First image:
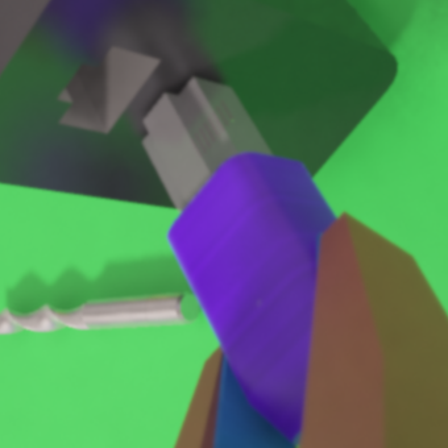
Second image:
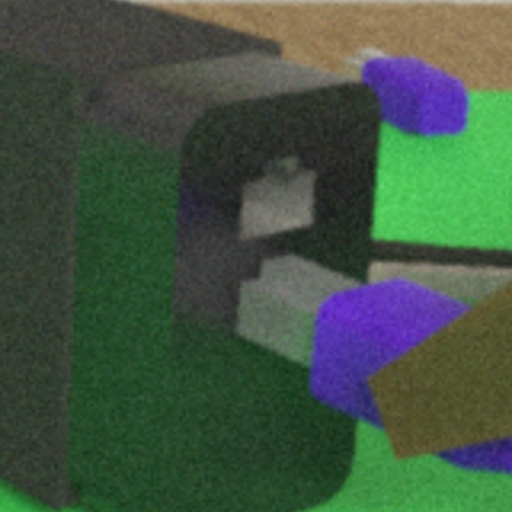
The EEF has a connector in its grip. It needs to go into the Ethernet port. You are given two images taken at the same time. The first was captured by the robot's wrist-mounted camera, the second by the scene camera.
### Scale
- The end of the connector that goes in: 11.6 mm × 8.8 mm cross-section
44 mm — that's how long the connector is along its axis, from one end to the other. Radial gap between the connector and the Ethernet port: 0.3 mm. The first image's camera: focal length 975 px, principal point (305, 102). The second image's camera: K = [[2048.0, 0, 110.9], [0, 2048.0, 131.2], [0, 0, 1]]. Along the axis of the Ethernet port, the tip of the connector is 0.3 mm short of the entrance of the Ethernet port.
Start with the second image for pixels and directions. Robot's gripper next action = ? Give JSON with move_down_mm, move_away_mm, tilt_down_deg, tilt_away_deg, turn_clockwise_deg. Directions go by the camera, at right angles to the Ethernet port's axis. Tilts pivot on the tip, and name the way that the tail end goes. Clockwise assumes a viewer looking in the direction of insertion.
{"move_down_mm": -11.2, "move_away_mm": -4.9, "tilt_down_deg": -1, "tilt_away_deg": 1, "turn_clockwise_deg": 0}
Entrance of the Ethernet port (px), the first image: (109, 91)
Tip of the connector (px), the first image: (186, 113)
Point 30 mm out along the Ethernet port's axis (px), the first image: (213, 284)
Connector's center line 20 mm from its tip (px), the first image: (252, 230)
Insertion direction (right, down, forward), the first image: [-0.47, -0.66, 0.59]
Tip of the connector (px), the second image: (272, 299)
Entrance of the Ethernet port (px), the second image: (278, 204)
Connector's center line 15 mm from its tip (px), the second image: (358, 337)
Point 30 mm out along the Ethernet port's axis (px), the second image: (465, 271)
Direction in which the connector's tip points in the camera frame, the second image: [-0.62, -0.24, 0.75]
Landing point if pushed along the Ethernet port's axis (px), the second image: (270, 298)
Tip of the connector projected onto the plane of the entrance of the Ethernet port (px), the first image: (184, 111)

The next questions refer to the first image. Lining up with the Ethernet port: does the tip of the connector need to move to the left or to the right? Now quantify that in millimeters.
6.8 mm left
